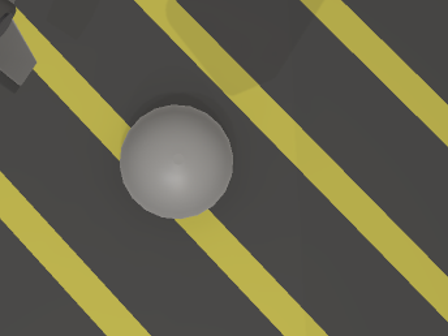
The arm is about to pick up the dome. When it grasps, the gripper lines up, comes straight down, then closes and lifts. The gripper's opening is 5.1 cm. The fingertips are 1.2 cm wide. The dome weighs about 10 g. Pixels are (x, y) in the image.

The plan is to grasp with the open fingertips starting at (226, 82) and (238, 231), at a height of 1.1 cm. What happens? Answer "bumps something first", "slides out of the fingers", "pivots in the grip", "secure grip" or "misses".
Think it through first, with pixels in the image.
Way in: clear.
The fingers overlap it by 0.5 cm from their tips.
They meet a corner or a slope.
That's too steep for friction to hold.
Answer: slides out of the fingers
